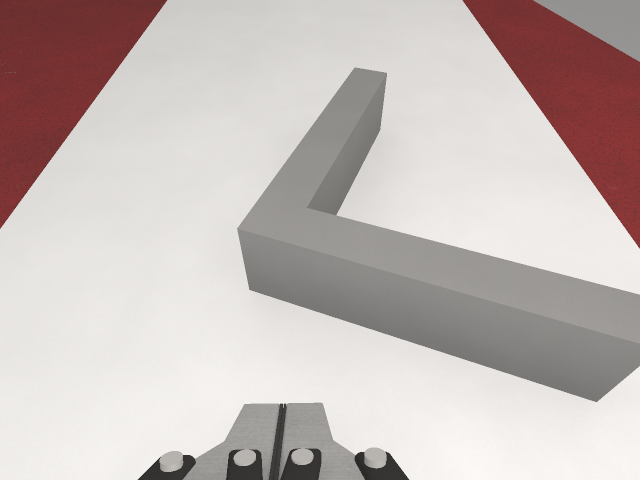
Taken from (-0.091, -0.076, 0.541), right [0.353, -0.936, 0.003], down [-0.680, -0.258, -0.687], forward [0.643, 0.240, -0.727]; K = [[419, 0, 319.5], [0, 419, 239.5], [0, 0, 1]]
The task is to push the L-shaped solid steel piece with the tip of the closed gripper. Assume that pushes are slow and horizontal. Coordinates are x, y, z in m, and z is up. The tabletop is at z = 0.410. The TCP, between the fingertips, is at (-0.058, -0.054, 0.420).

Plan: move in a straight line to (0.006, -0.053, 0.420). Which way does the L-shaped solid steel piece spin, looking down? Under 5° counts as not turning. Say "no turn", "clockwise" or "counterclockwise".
no turn

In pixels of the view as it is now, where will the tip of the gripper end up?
(352, 269)

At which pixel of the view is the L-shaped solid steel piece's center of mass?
(372, 216)

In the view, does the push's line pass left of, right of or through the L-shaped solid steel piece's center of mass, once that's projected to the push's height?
Through it

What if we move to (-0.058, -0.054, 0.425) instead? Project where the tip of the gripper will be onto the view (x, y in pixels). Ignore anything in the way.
(283, 433)

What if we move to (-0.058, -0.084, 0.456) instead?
(414, 434)
